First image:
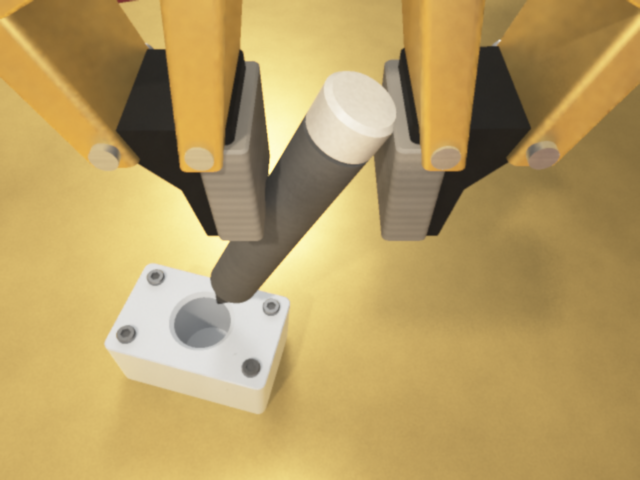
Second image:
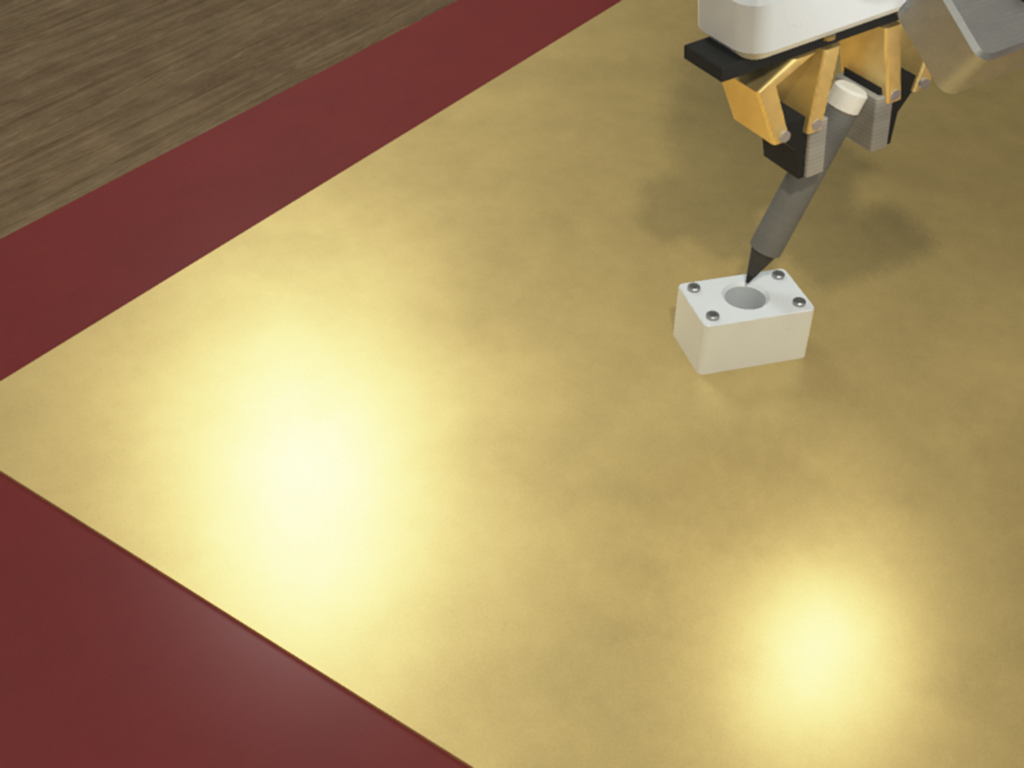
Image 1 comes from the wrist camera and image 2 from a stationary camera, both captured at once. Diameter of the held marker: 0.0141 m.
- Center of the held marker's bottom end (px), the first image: (218, 302)
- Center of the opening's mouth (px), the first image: (202, 319)
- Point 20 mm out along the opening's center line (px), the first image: (194, 288)
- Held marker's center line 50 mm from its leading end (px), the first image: (273, 225)
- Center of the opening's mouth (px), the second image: (745, 295)
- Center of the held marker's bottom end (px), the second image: (746, 282)
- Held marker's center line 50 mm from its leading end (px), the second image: (801, 181)
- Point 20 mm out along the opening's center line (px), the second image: (752, 256)
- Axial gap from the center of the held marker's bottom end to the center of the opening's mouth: 1.7 mm
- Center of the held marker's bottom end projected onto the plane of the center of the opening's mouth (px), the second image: (746, 286)
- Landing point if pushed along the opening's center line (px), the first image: (219, 304)
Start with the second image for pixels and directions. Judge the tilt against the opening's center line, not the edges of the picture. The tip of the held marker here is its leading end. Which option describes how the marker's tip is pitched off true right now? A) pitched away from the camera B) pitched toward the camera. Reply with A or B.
B
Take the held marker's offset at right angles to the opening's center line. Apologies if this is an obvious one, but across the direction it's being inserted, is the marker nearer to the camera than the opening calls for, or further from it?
further
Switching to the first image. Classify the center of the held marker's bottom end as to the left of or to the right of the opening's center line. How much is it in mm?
Right, 6.1 mm
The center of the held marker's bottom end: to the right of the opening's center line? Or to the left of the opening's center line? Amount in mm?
Right, 6.1 mm
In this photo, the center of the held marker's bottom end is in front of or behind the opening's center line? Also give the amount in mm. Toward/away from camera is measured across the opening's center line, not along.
Behind, 3.9 mm
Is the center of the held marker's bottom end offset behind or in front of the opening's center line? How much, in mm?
Behind, 3.9 mm
